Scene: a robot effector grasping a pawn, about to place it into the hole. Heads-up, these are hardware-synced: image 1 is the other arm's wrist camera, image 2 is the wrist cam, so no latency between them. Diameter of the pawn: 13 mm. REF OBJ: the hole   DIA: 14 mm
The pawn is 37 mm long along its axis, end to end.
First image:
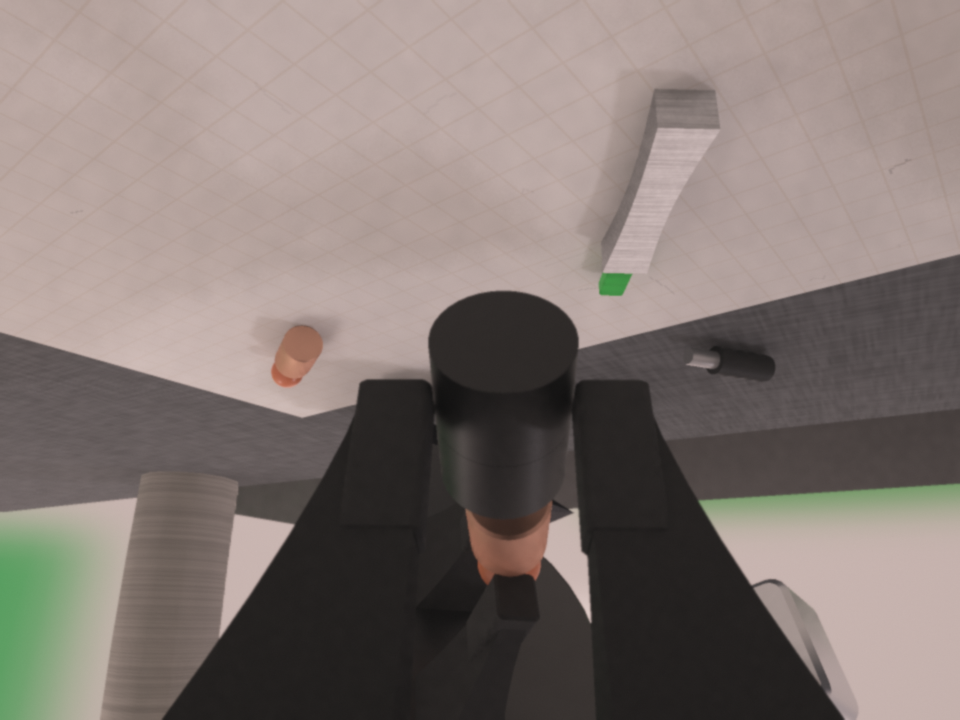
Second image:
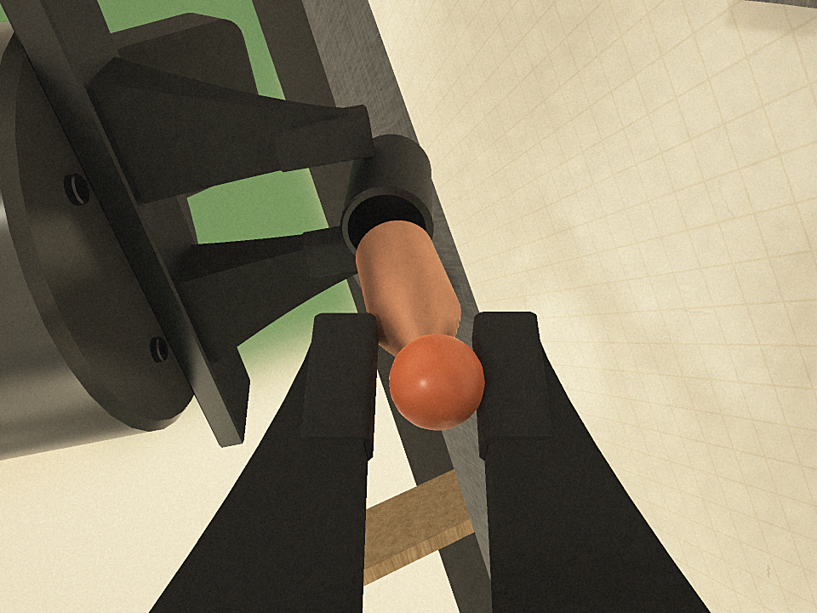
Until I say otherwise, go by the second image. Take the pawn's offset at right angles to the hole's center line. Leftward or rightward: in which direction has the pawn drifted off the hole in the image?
Rightward
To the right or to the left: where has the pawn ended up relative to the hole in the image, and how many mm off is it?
To the right, 2 mm
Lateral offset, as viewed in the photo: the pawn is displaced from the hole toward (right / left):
Right
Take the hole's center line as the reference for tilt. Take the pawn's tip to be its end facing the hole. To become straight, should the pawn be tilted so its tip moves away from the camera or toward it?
It should be tilted so its tip moves toward the camera.
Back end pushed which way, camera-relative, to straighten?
Away from the camera.
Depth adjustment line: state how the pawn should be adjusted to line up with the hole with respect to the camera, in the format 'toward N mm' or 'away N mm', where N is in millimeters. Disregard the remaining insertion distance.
away 1 mm
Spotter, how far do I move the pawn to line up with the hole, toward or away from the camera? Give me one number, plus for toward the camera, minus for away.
-1 mm
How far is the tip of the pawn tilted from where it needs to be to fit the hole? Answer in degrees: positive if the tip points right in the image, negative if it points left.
-11.2°
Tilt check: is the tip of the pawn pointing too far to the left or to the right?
left
